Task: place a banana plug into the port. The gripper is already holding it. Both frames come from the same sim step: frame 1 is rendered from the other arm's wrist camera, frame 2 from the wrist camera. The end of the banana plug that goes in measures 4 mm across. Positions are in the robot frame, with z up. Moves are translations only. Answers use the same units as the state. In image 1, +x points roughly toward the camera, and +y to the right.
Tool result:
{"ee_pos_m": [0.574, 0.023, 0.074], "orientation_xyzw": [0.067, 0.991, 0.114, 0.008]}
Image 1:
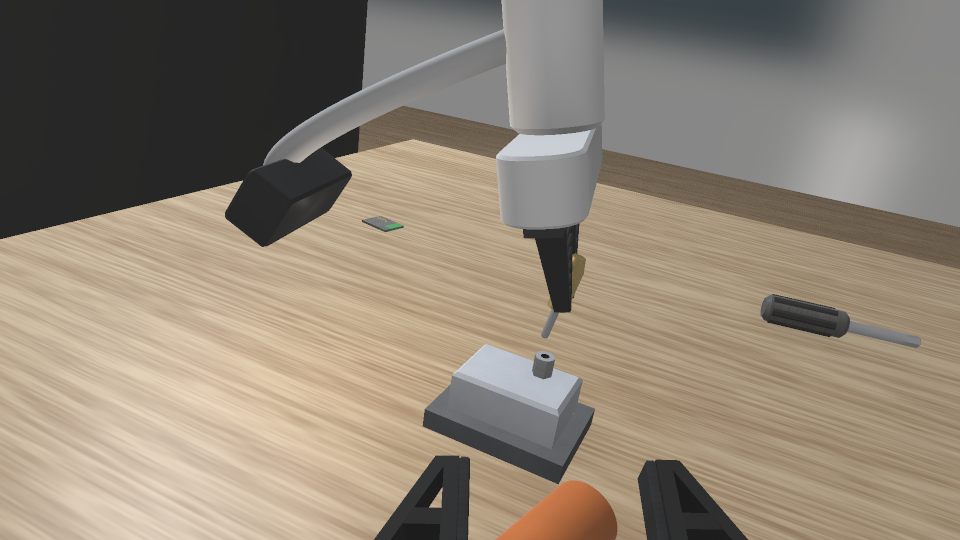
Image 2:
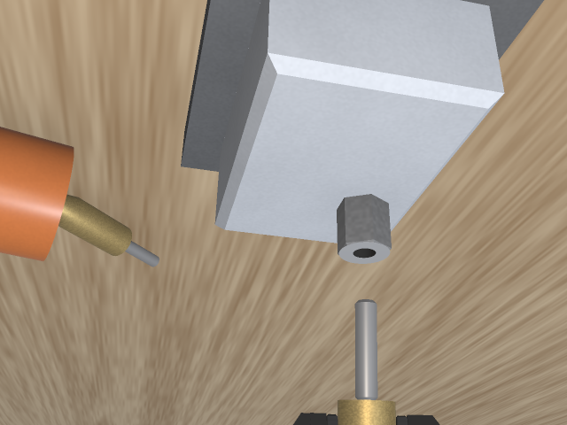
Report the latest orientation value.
[0.067, 0.991, 0.114, 0.008]
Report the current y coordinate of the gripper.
0.023
